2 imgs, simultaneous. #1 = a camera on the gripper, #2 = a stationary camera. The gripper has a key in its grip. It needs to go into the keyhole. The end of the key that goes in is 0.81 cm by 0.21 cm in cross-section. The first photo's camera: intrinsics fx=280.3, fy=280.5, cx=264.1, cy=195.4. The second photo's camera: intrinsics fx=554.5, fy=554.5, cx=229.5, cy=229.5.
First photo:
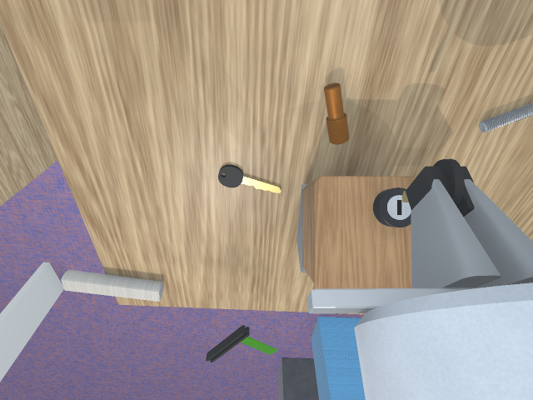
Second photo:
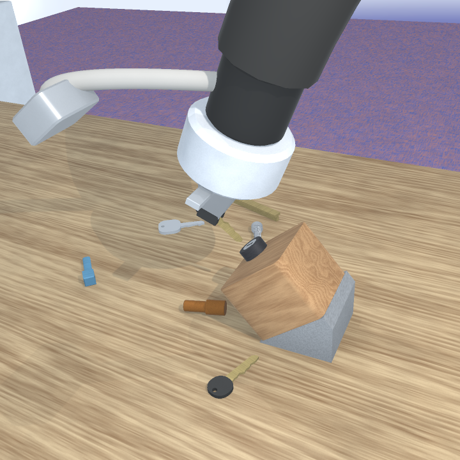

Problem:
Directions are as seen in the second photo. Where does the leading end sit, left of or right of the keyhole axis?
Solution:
left

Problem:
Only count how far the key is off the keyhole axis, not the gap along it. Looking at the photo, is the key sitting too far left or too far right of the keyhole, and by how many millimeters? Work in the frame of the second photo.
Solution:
Too far left, 3 mm

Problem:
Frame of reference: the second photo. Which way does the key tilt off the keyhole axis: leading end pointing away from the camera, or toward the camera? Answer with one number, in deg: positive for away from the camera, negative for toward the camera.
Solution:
1

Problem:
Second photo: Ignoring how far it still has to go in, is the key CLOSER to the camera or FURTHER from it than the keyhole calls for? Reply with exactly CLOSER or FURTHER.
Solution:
FURTHER

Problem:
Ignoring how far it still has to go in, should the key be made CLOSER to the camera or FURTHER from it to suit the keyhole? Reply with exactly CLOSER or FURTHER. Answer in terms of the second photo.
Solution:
CLOSER

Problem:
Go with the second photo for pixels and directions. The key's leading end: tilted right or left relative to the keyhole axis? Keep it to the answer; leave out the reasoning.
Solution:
right

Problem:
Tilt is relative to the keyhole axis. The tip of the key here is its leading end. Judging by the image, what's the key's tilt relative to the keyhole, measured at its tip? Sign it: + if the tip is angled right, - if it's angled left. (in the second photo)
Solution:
8°
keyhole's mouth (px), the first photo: (399, 207)
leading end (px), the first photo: (404, 199)
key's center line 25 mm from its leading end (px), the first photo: (425, 191)
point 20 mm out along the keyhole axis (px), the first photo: (418, 206)
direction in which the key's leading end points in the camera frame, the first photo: [0.10, 0.16, 0.98]
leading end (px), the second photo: (241, 240)
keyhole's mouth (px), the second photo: (249, 244)
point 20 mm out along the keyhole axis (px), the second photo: (235, 226)
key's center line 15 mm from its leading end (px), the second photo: (229, 229)
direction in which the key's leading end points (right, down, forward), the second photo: [0.72, 0.67, 0.17]
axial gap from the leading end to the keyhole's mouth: 6 mm
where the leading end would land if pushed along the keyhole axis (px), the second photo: (246, 246)
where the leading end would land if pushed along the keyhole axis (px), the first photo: (398, 200)

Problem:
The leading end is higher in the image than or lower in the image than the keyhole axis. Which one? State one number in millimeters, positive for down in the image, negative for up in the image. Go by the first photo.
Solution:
-4

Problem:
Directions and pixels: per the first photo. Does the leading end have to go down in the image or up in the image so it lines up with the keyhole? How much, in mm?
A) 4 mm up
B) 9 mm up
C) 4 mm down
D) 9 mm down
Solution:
C
